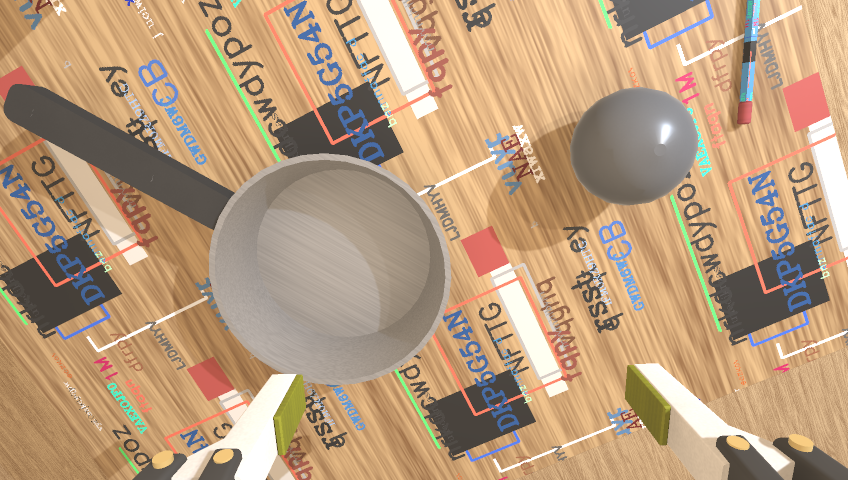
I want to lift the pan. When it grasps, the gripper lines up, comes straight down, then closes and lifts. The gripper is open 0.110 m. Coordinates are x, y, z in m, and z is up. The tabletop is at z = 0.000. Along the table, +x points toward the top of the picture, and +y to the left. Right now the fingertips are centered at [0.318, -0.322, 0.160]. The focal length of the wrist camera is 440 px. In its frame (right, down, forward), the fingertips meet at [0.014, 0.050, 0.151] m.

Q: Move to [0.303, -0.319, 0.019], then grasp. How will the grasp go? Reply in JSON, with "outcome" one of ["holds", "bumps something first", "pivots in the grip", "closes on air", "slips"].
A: {"outcome": "pivots in the grip"}

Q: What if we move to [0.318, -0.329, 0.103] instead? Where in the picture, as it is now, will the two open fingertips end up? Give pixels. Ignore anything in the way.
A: [351, 322] and [586, 315]

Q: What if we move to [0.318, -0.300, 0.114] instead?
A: [283, 332] and [530, 325]

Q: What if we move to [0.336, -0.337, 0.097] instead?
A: [369, 283] and [602, 276]

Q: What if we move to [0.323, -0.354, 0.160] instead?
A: [395, 379] and [719, 370]
